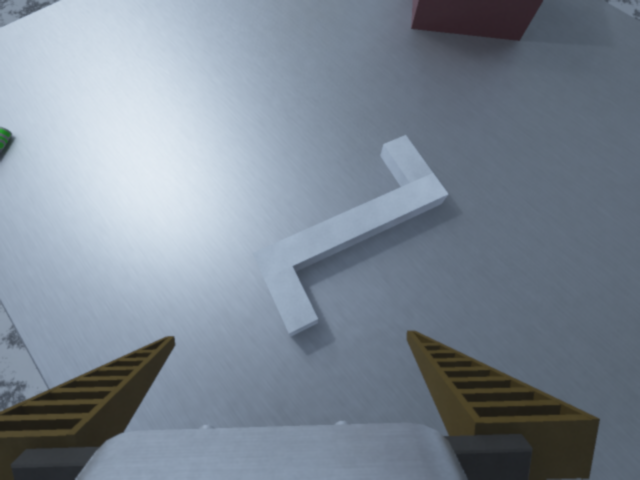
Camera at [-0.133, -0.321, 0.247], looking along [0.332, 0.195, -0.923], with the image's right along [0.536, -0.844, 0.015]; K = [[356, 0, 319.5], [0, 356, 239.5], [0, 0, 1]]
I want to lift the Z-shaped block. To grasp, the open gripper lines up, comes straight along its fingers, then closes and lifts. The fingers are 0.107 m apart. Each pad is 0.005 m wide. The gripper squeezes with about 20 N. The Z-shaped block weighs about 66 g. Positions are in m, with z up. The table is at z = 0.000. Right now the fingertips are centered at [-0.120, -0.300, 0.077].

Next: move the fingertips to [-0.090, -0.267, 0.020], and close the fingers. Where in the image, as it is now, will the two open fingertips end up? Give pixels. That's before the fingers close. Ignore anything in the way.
[199, 283] and [362, 279]

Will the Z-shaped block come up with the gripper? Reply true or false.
false

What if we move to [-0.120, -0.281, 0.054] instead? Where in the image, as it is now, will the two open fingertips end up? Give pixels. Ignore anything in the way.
[162, 325] and [364, 321]

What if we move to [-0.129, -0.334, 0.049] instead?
[233, 399] and [443, 394]
